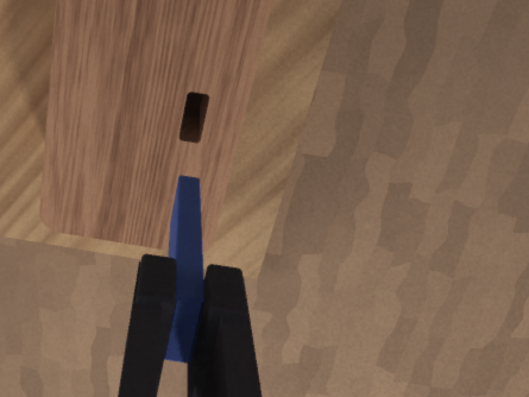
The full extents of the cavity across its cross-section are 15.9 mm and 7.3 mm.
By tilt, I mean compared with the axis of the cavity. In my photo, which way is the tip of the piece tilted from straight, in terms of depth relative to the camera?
Away from the camera

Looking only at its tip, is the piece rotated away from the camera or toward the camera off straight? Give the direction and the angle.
Away from the camera, 3.1°

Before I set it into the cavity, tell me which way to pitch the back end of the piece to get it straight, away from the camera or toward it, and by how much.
Away from the camera by 3.1°

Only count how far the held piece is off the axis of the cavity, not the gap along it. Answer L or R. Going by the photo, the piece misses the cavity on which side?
L

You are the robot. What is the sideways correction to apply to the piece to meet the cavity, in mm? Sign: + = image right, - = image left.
+2.4 mm

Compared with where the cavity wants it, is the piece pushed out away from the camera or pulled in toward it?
Pushed out

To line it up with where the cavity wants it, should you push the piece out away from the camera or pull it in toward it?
Pull in
